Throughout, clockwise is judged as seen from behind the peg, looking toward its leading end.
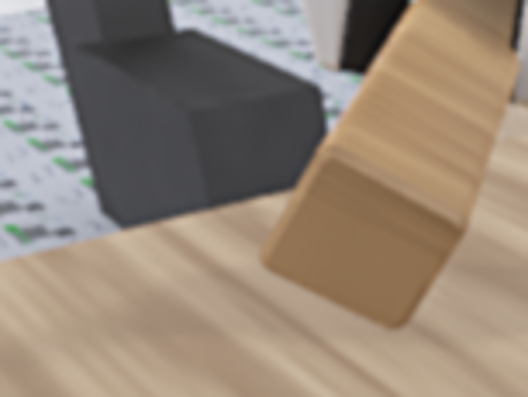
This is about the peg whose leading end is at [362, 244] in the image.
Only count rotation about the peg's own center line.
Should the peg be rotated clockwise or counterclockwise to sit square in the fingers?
Clockwise
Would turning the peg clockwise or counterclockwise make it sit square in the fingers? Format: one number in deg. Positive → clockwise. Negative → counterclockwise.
28
